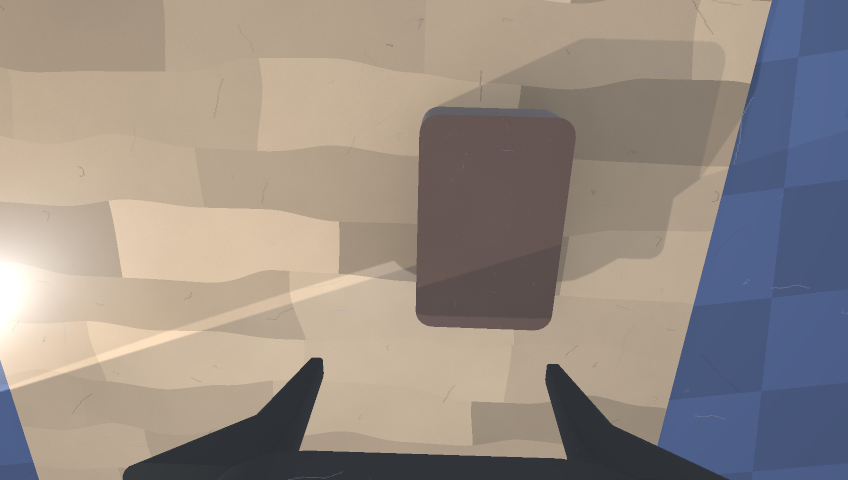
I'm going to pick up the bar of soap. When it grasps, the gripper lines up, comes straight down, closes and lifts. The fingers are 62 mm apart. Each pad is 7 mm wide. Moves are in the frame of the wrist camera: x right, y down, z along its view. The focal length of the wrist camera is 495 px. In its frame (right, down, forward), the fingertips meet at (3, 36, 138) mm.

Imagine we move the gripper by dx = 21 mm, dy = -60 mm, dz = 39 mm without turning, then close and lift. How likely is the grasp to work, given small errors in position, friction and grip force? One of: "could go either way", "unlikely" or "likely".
likely

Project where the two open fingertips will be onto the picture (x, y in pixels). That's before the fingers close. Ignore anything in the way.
(402, 170) and (576, 173)

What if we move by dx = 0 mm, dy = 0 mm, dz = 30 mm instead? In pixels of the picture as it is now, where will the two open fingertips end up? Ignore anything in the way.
(341, 344) and (524, 348)

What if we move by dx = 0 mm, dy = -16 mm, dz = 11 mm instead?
(330, 302) and (537, 307)
